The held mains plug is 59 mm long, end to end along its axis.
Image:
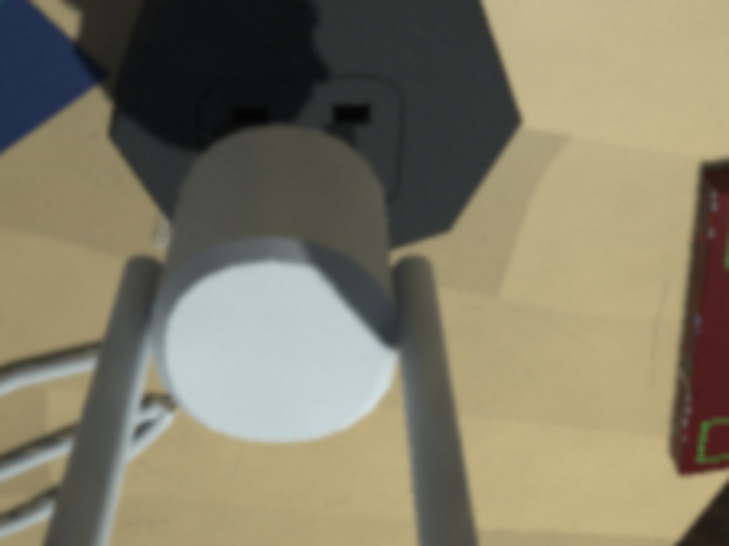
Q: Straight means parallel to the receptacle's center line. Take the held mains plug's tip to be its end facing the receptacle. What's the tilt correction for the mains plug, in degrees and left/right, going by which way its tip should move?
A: 3.4° left
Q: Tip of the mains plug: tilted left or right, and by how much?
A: Right by 3.4°
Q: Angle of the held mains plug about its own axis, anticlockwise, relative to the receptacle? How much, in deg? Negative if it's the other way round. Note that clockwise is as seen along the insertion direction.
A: +0.1
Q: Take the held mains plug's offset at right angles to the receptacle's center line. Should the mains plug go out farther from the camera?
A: Yes
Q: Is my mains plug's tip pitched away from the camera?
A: Yes.
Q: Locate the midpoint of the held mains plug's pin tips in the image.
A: [285, 171]
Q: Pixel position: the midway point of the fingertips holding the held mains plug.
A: [279, 273]
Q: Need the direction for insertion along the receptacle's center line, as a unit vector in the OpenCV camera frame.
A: [-0.07, -0.65, 0.76]
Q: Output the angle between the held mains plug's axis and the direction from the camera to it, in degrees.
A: 29.8
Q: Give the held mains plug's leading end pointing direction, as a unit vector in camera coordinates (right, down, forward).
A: [0.00, -0.52, 0.86]
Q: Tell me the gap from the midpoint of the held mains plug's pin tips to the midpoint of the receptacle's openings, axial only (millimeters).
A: 13.2
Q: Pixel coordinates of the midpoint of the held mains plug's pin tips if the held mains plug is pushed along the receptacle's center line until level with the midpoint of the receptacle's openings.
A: [283, 133]
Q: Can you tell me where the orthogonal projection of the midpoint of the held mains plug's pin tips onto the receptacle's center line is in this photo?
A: [304, 189]
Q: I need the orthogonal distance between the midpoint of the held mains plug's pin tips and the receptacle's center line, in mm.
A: 6.4
